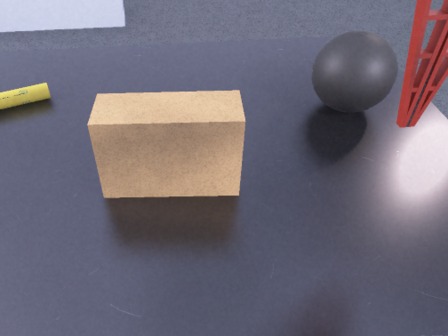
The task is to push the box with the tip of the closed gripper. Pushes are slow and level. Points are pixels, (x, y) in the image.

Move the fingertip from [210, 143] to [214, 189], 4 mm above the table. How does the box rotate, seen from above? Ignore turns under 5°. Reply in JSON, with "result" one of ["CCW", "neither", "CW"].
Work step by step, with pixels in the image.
In the image, it goes mostly down.
The center of mass is at [169, 145]. Projected to the push's height, it's at [171, 175].
The push's line passes right of the center of mass.
Pushing down, right of the center of mass, turns it clockwise.
Answer: {"result": "CW"}
